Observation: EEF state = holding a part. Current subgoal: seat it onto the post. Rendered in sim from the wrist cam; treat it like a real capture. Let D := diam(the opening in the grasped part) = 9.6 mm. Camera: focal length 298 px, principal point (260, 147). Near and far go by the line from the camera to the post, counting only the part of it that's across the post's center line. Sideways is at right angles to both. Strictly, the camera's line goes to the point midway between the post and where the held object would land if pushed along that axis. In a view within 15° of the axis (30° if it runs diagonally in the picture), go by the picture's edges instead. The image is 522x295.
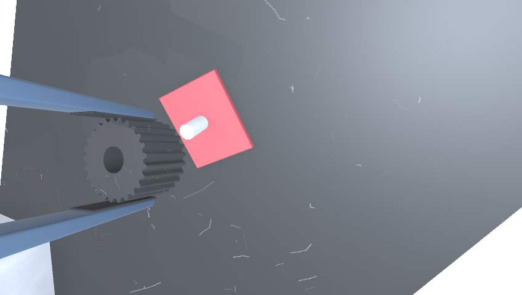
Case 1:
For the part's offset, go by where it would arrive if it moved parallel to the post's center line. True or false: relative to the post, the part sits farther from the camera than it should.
False

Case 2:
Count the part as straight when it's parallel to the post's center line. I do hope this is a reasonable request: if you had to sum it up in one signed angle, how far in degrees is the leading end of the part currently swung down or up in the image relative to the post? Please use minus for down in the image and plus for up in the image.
-21°

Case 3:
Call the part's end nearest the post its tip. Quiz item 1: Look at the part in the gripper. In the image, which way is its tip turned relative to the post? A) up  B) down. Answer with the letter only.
B

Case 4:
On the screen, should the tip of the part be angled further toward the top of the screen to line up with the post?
Yes
